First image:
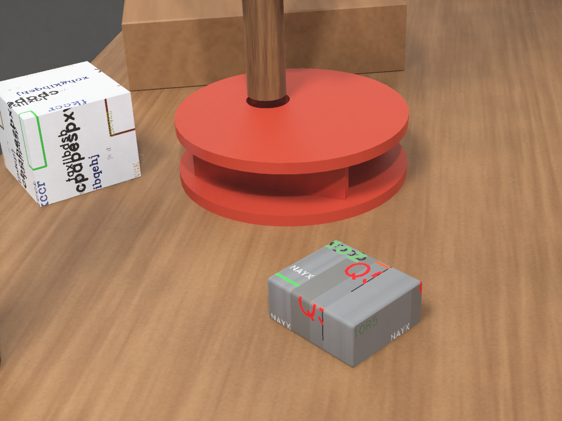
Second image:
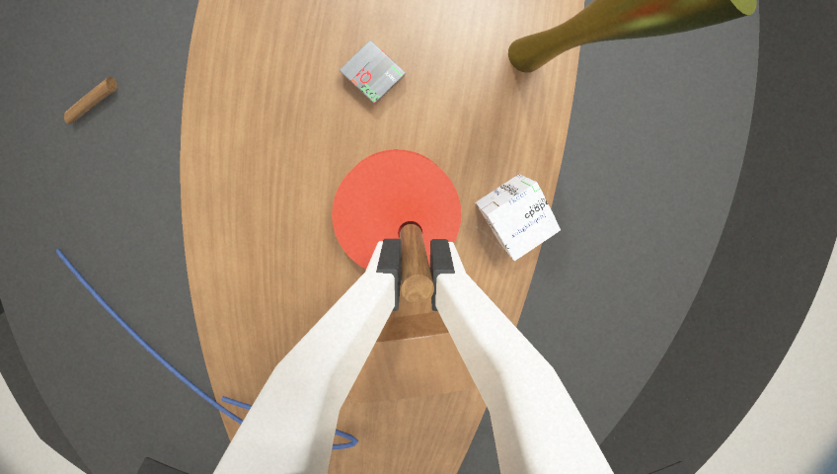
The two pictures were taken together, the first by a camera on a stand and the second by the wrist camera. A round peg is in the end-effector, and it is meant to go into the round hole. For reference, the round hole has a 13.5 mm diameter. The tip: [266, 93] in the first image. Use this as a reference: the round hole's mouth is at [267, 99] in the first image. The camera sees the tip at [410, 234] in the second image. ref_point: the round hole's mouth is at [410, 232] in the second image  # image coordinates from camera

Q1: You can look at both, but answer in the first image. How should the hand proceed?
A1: It's lined up and straight, so guide it straight in.
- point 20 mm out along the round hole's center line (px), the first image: [265, 37]
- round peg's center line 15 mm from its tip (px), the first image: [264, 46]
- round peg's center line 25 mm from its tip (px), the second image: [413, 252]
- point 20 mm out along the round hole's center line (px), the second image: [411, 245]
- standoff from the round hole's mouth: 1.9 mm
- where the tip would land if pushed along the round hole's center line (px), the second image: [410, 233]
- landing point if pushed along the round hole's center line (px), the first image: [267, 99]
